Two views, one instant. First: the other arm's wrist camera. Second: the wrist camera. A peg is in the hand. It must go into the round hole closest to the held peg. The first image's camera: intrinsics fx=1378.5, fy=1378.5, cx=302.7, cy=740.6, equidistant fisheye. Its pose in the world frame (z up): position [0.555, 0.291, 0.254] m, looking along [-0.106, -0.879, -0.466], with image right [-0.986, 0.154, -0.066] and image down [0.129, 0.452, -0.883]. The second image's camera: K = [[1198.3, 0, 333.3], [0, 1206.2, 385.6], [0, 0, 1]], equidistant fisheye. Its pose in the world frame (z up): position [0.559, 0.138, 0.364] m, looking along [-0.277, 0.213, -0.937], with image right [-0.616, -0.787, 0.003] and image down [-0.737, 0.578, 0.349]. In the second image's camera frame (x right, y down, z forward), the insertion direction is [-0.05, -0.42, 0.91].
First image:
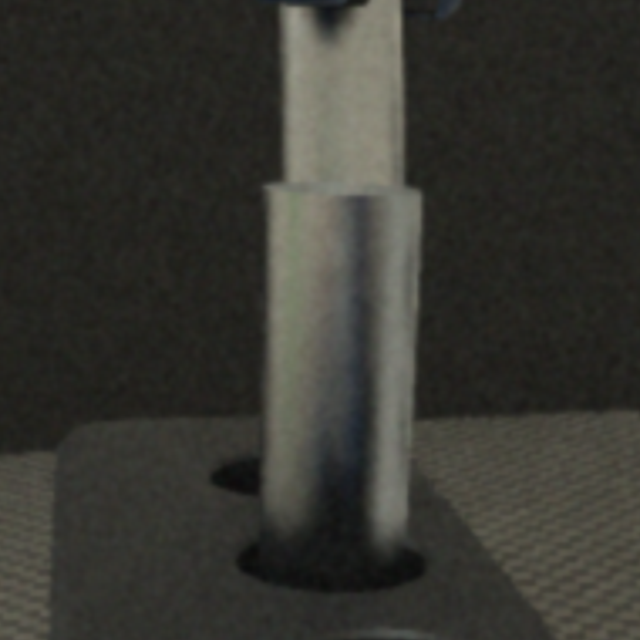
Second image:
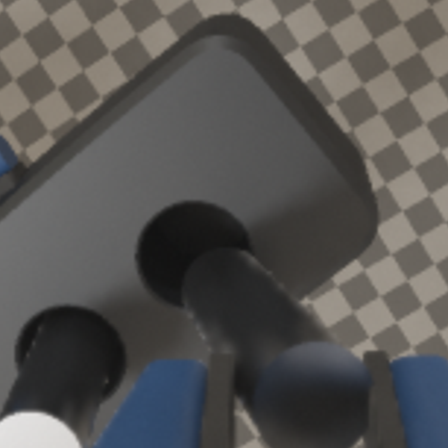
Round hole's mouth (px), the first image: (289, 473)
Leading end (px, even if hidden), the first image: (344, 441)
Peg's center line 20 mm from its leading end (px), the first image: (342, 219)
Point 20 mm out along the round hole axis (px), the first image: (294, 250)
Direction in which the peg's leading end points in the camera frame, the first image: [0.01, 0.97, 0.24]
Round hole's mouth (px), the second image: (194, 258)
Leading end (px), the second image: (224, 290)
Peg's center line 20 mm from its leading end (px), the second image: (253, 326)
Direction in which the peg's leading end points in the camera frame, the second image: [-0.24, -0.27, 0.93]
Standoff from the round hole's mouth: 2.7 mm
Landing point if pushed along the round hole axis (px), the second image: (225, 283)
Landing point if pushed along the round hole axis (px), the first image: (343, 469)
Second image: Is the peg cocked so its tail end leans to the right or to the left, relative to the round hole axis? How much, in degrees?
10° right
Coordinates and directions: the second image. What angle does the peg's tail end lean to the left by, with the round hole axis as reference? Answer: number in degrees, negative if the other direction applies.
-10
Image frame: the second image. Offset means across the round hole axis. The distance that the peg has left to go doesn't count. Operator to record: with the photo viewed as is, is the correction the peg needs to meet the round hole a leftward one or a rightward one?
Leftward
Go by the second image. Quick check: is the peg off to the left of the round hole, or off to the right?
It's off to the right.
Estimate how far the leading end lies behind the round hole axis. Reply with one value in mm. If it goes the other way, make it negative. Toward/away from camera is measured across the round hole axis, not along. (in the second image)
+2.7
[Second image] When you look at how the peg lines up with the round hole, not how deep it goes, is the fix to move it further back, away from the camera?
No
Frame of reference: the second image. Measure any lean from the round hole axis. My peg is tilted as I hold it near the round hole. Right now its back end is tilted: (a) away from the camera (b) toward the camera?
b
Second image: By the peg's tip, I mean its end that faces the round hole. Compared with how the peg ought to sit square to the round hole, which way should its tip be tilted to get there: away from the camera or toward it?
Toward it
